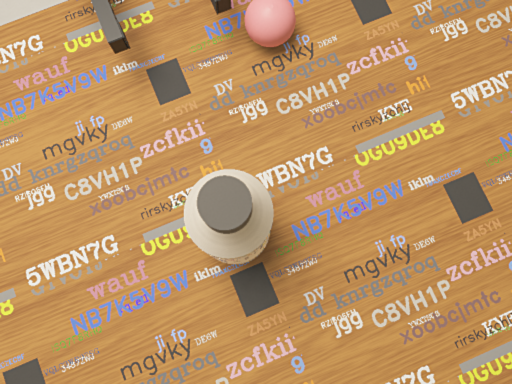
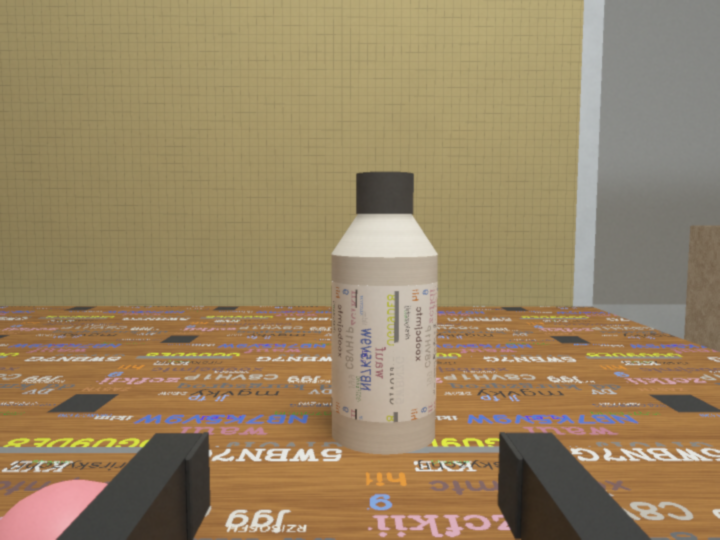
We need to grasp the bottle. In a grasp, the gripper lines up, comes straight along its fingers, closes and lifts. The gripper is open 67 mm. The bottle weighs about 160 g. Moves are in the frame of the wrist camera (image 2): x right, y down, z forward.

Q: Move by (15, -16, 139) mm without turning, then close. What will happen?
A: It's held firmly, and lifts cleanly.

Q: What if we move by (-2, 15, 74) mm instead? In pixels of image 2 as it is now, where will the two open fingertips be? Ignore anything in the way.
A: (258, 437) and (441, 437)

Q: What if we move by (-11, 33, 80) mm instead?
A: (239, 478) and (416, 478)
